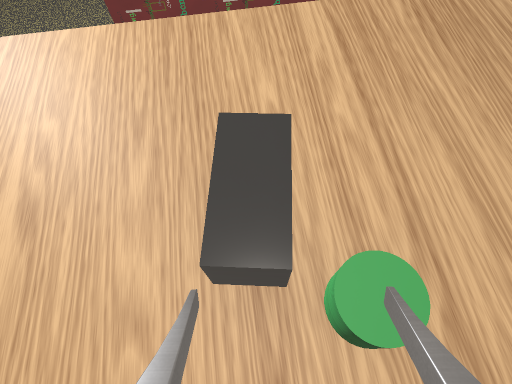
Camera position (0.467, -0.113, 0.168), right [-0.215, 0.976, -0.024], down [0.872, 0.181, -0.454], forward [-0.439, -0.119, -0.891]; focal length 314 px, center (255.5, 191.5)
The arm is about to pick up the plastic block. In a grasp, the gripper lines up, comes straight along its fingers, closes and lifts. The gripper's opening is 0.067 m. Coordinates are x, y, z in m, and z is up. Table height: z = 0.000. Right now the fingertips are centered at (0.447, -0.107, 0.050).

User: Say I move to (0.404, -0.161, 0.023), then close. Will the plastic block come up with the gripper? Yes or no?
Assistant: No

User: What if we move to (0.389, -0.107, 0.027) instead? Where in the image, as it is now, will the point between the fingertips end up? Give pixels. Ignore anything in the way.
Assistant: (306, 185)

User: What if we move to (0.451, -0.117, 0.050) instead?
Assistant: (261, 299)
